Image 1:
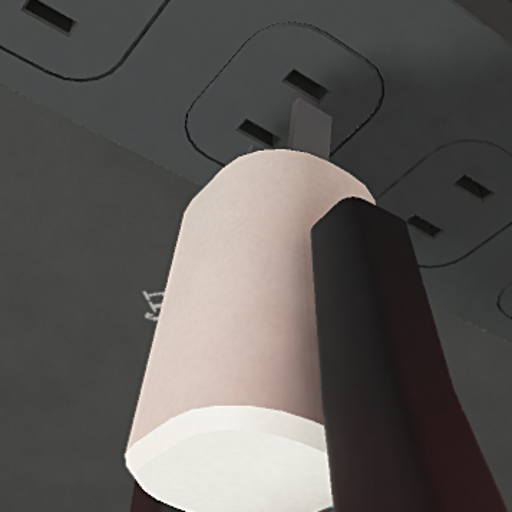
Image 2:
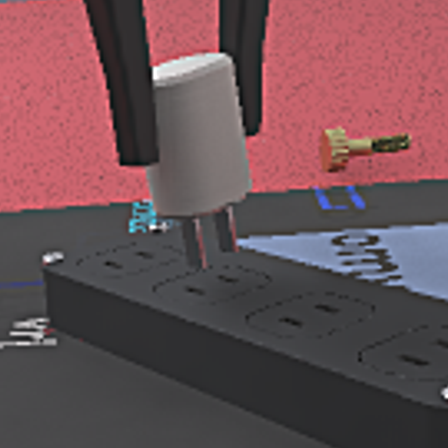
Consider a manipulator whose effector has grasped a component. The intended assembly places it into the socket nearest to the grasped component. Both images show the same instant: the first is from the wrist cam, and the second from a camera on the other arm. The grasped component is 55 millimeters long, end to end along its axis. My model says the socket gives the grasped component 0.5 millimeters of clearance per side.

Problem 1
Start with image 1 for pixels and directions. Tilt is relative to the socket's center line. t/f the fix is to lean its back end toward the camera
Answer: true

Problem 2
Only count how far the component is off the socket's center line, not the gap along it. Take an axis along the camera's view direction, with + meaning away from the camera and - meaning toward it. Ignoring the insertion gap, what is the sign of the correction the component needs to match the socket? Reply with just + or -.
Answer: +

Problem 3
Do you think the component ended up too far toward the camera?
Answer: Yes

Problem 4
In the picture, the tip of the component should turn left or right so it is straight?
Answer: left

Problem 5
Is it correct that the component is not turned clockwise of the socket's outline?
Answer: Yes

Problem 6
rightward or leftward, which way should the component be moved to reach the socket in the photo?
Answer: leftward

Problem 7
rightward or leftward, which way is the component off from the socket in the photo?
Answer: rightward

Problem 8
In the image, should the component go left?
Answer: Yes
